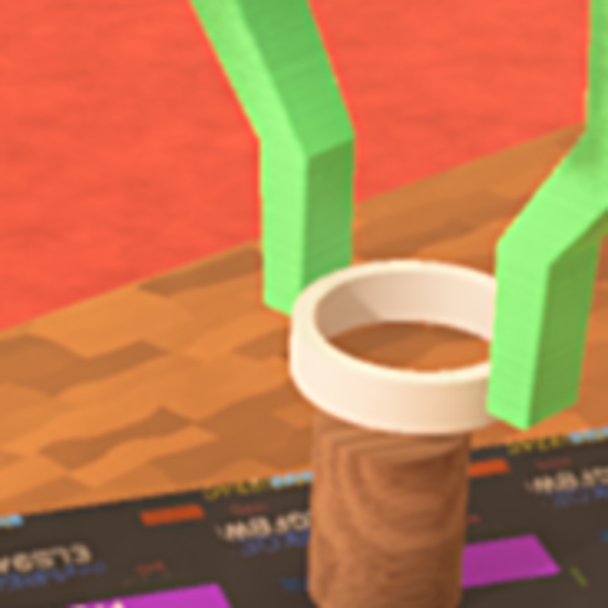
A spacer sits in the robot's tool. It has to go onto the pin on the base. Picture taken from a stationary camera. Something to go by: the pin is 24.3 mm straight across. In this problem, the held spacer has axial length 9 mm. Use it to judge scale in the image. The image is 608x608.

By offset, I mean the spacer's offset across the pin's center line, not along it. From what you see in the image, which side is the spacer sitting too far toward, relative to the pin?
The right
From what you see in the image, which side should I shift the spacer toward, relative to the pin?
The left
